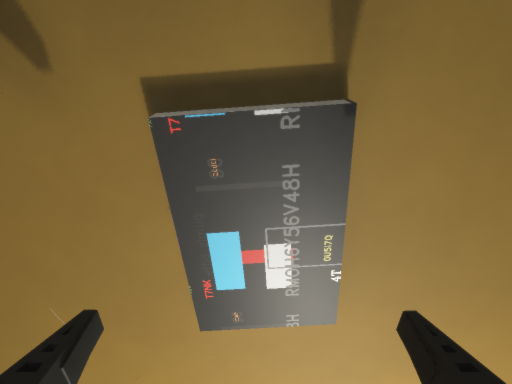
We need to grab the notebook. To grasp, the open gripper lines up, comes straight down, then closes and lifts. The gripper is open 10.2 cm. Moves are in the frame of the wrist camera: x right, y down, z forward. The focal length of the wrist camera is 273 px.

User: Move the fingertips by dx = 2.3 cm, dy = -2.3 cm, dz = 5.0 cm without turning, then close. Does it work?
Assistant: No

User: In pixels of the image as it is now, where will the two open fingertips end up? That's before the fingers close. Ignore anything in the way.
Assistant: (200, 231) and (394, 232)

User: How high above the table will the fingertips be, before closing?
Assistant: 0.6 cm

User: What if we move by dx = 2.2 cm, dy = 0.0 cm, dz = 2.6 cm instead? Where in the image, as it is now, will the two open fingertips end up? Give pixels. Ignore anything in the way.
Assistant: (184, 291) and (417, 292)

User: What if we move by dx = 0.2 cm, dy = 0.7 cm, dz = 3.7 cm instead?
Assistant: (150, 298) and (364, 298)
